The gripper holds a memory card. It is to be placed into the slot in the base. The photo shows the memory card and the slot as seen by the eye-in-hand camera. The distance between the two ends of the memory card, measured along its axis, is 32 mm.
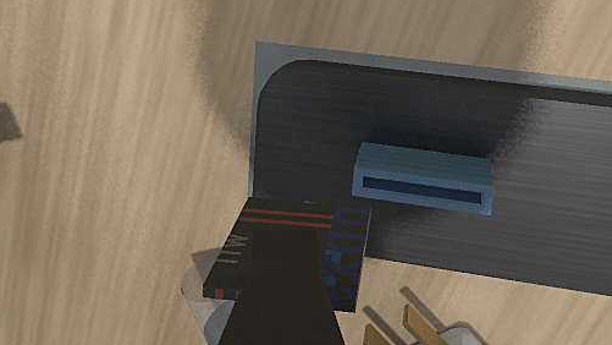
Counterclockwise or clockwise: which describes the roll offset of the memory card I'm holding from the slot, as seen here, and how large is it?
Counterclockwise, 4°.
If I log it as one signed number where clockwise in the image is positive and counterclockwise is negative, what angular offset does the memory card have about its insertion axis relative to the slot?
-4°
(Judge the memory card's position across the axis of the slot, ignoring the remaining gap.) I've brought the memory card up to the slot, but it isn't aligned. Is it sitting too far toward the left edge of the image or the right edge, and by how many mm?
The left edge, 21.0 mm
